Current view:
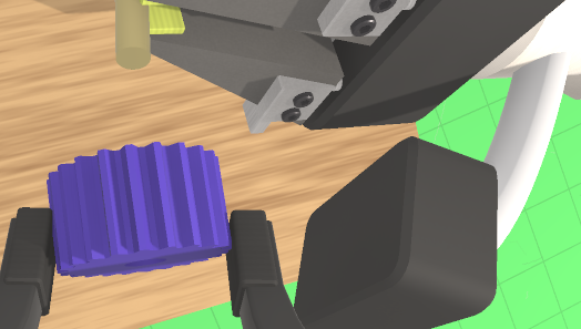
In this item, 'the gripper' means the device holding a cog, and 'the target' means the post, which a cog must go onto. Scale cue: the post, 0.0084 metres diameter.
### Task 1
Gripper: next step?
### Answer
Tilt the cog's back end 6 degrees left and 11 degrees closer to the camera, pivoting on its leading end. Shift the cog 0.6 mm right and 2.8 mm farther from the camera. Then push it straight on.
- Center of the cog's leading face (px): (132, 172)
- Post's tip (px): (133, 58)
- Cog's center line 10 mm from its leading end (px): (139, 217)
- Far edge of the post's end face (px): (133, 69)

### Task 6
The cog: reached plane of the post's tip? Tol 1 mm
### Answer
No
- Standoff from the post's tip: 31.7 mm
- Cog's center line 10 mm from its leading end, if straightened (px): (133, 215)
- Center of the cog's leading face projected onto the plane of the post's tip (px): (130, 50)
